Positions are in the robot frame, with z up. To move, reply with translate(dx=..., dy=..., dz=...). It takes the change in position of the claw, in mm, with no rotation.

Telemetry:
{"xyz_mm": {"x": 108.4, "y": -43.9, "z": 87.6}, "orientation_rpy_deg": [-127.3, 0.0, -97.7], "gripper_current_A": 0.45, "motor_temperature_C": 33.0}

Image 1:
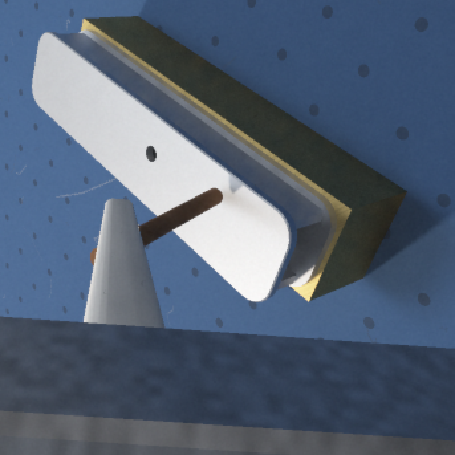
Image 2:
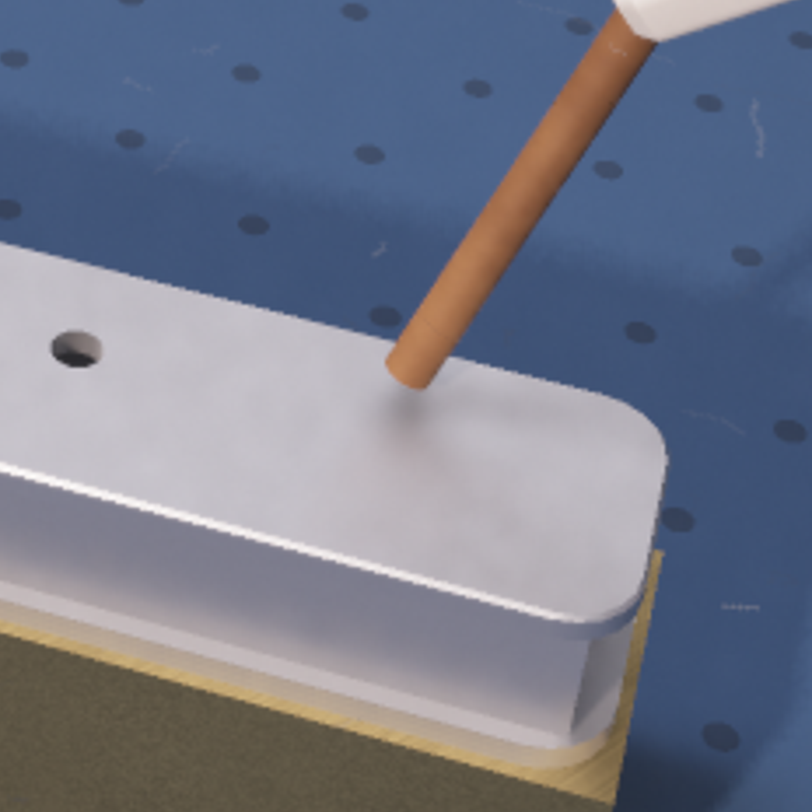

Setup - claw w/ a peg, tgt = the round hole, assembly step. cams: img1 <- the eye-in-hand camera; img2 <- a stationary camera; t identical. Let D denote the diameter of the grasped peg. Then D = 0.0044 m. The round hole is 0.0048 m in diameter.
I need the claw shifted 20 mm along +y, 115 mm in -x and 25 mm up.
translate(dx=-115.0, dy=20.0, dz=25.0)
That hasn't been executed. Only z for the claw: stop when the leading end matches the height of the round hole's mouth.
translate(dx=0.0, dy=0.0, dz=-2.6)
